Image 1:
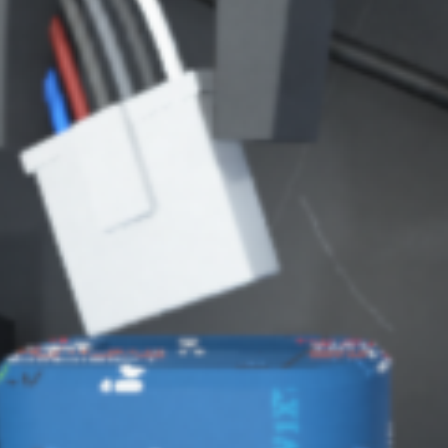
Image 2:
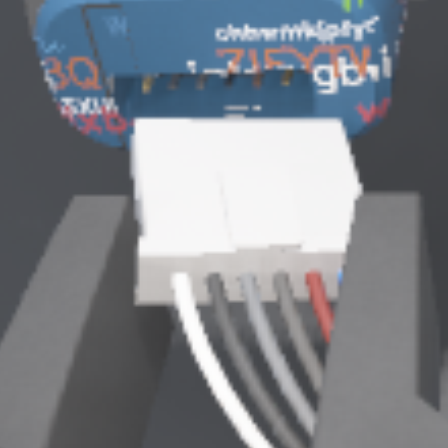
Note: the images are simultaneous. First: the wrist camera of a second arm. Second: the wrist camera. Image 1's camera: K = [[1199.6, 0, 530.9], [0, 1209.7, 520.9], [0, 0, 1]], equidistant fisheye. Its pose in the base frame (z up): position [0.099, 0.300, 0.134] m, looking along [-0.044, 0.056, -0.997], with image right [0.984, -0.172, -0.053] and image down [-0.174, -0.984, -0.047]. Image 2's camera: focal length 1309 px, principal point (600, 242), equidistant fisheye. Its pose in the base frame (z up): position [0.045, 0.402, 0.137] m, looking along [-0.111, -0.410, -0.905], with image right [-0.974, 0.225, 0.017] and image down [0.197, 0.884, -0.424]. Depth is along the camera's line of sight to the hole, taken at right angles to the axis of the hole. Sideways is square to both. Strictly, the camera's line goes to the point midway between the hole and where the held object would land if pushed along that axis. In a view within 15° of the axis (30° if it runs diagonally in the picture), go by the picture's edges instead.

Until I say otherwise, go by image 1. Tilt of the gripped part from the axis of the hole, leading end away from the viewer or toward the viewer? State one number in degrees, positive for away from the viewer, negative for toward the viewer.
-6.2
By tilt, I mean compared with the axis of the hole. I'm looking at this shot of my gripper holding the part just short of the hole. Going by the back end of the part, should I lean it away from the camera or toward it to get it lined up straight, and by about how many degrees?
Toward the camera, 6.2°
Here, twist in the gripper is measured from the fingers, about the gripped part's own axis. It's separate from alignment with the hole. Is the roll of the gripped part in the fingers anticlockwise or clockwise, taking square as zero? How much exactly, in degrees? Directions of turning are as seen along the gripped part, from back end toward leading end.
17.0° clockwise
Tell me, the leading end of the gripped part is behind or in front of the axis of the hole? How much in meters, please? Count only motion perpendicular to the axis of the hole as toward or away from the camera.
0.0038 m behind
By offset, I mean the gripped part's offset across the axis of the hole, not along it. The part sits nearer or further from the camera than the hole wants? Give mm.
Further, 3.8 mm.
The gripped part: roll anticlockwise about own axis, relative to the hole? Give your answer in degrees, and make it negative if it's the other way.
-16.9
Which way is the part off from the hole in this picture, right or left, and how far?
Left, 1.6 mm
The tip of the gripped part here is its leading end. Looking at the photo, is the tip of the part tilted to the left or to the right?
To the right.
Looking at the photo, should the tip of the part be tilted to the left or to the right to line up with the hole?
To the left.
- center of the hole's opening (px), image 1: (199, 345)
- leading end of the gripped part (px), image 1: (181, 305)
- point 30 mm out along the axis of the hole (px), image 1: (197, 21)
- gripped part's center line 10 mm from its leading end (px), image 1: (149, 206)
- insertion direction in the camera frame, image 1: [-0.03, 0.96, 0.30]
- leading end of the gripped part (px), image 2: (236, 139)
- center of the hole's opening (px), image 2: (211, 95)
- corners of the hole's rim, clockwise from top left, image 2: (106, 76), (309, 68), (318, 114), (120, 120)
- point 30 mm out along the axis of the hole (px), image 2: (141, 319)
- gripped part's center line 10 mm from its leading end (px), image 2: (249, 205)
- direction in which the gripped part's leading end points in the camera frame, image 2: [-0.32, -0.67, 0.67]
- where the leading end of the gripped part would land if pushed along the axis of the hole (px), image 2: (243, 118)
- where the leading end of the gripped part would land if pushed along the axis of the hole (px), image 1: (182, 340)
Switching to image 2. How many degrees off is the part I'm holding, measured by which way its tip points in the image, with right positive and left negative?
-16.4°
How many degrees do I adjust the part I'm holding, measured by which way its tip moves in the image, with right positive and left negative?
16.4°
